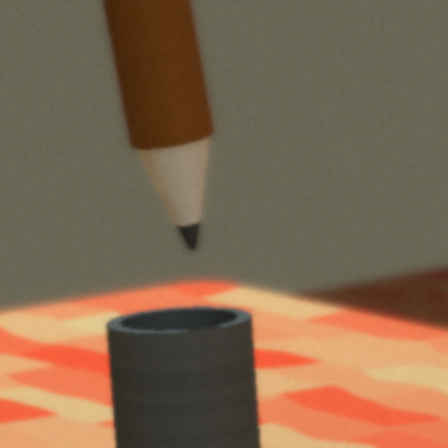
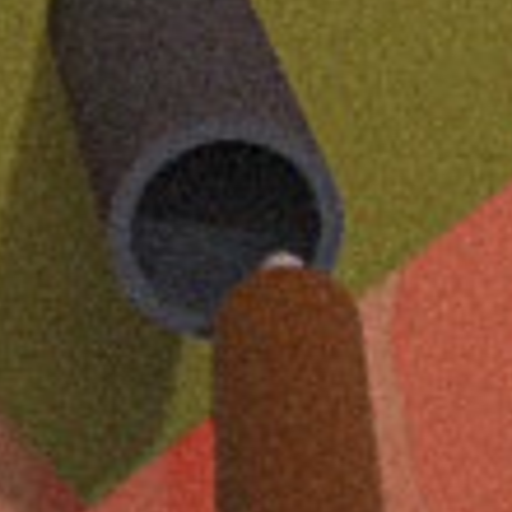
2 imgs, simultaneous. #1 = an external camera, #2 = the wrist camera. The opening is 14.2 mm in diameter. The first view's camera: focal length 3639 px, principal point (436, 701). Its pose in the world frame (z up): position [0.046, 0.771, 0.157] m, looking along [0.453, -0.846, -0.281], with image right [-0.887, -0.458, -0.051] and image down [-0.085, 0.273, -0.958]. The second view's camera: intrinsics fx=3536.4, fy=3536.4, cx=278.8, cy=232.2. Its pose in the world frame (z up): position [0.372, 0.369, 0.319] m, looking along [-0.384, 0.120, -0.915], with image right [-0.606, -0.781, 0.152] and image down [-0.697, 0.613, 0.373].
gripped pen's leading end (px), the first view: (193, 250)
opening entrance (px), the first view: (178, 319)
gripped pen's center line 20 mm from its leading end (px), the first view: (162, 86)
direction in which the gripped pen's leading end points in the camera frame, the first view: [0.16, 0.93, 0.34]
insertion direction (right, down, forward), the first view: [0.05, 0.96, 0.28]
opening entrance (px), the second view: (226, 230)
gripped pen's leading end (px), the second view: (280, 255)
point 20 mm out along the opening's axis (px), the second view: (266, 339)
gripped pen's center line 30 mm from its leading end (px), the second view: (294, 441)
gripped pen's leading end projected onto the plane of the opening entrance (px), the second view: (264, 214)
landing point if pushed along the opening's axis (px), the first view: (197, 315)

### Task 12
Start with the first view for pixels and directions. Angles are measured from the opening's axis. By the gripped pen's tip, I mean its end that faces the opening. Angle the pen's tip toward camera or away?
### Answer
toward

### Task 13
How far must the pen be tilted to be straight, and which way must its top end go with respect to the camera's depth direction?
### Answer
3 degrees, top end away from the camera

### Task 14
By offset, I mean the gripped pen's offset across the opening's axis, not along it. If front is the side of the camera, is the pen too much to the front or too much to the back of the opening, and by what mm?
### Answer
Too much to the back, 2.0 mm.

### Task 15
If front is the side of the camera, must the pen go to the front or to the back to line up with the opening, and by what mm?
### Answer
To the front, 2.0 mm.

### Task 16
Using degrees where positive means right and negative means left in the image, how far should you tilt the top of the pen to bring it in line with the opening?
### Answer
6°

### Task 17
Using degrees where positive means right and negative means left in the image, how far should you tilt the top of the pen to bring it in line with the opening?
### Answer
6°
